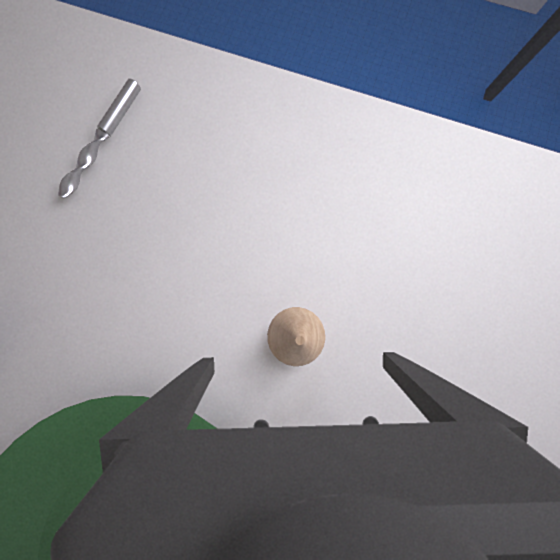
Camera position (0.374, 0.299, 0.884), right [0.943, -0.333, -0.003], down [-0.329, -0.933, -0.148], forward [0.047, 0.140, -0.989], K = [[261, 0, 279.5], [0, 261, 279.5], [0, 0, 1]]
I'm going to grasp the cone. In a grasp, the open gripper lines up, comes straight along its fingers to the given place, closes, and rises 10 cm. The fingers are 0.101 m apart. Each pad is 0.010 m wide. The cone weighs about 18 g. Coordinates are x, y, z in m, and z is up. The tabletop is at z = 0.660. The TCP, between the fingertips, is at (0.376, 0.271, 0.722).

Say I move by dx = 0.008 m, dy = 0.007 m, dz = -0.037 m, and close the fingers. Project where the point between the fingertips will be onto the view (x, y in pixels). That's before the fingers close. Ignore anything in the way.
(301, 341)

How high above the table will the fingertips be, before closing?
0.025 m

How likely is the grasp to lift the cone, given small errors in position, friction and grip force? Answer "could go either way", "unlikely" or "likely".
could go either way
